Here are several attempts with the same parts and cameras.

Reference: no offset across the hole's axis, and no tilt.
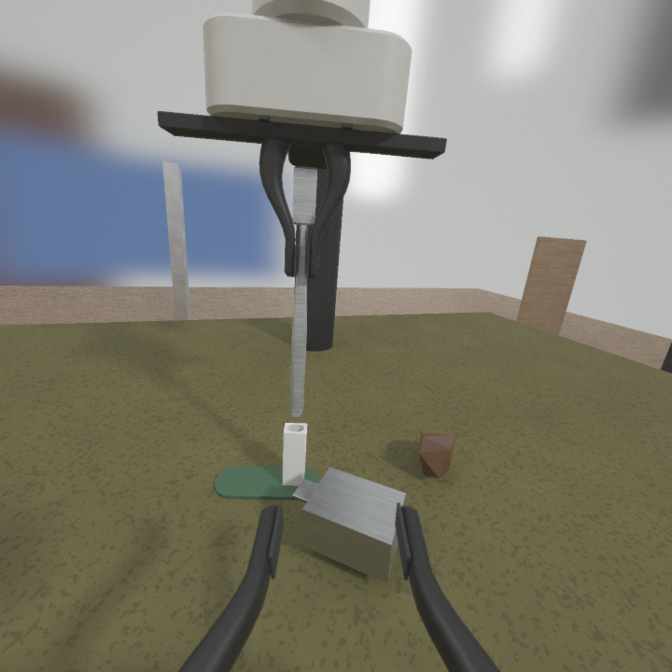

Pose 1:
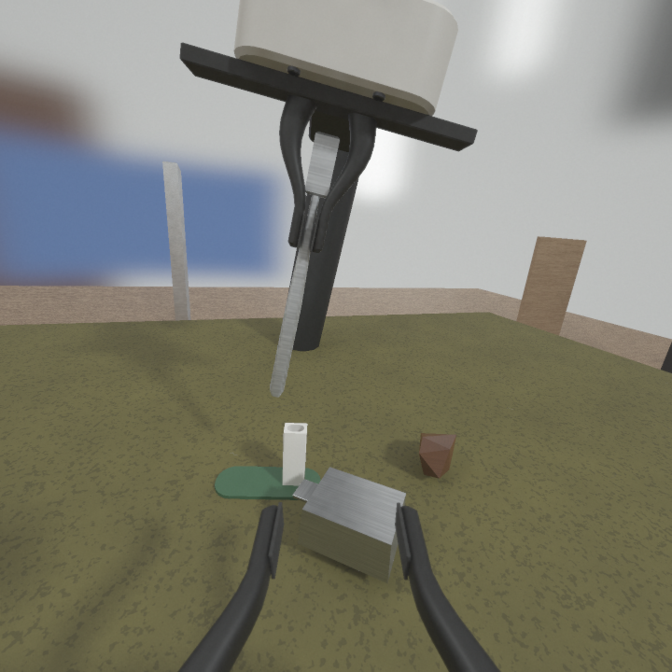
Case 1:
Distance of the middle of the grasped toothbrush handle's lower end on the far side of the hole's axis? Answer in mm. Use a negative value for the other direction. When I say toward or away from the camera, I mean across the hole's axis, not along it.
-3

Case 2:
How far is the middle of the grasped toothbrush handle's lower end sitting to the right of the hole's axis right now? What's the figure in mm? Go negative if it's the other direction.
-12
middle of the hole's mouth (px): (295, 428)
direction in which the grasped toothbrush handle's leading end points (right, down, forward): [-0.23, 0.93, 0.30]

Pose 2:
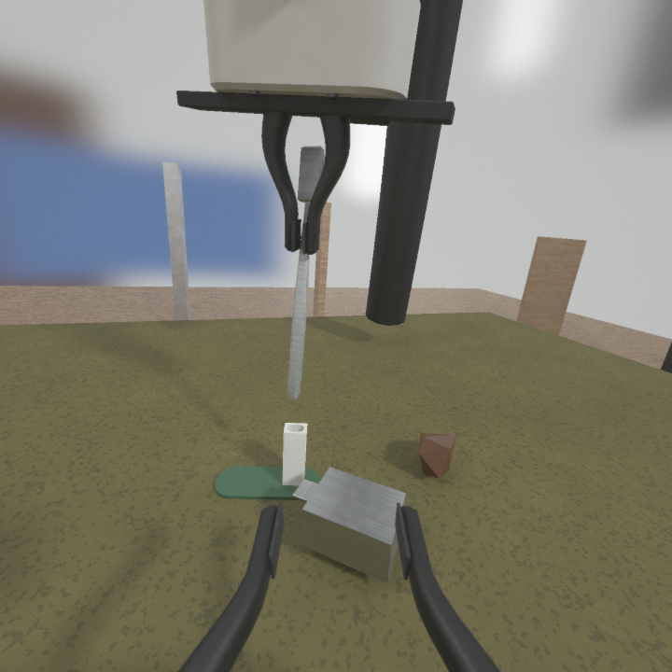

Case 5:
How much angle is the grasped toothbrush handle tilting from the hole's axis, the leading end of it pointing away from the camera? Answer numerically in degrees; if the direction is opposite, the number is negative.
-5

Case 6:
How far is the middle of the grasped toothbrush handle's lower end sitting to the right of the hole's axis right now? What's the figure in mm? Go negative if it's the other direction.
-2
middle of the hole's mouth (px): (295, 428)
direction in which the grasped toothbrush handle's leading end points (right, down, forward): [-0.10, 0.97, 0.22]
